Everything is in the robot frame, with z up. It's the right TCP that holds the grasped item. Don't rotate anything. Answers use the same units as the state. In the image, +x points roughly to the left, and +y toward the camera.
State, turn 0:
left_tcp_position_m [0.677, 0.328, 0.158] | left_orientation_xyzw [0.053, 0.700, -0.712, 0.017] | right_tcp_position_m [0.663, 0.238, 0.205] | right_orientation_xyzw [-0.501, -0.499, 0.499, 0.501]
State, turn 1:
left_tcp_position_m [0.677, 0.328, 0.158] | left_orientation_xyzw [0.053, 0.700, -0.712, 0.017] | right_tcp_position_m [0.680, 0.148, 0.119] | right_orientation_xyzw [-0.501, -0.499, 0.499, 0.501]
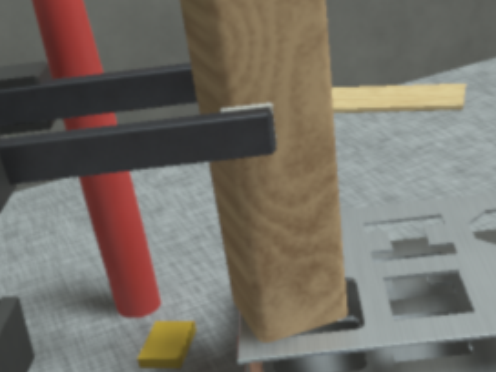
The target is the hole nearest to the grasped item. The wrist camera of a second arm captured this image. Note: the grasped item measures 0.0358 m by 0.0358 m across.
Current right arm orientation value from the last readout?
[-0.501, -0.499, 0.499, 0.501]
